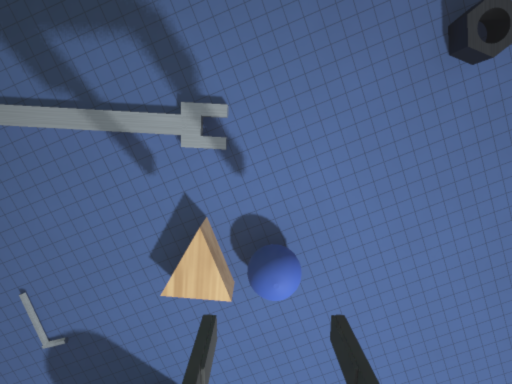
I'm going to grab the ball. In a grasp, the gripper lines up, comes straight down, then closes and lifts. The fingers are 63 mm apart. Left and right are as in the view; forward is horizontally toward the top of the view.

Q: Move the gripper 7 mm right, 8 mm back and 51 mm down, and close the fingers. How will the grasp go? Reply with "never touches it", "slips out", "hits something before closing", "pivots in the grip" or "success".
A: never touches it
